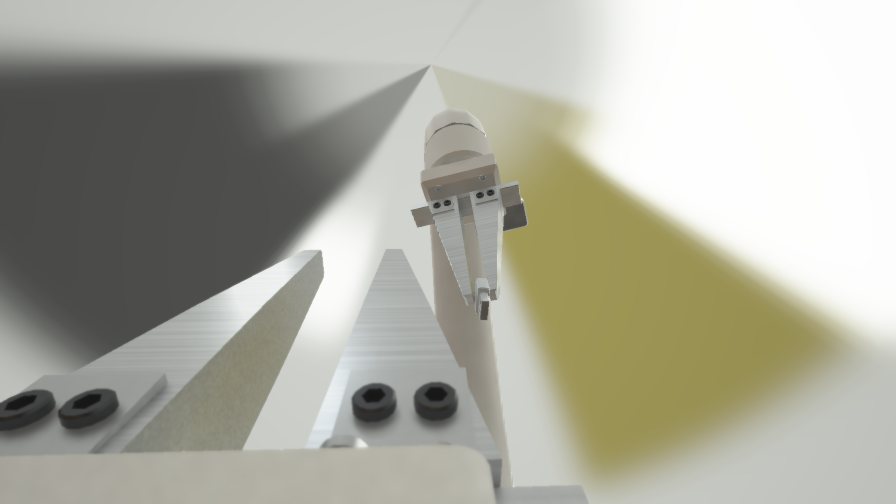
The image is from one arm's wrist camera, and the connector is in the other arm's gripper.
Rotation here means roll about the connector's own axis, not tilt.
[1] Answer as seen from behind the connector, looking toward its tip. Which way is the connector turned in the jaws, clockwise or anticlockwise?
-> anticlockwise
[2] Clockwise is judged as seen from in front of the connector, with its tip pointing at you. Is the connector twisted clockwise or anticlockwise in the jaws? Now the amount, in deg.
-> clockwise, 18°
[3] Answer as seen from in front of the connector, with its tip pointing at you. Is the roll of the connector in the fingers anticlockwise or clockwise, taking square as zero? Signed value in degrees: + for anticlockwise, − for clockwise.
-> -18
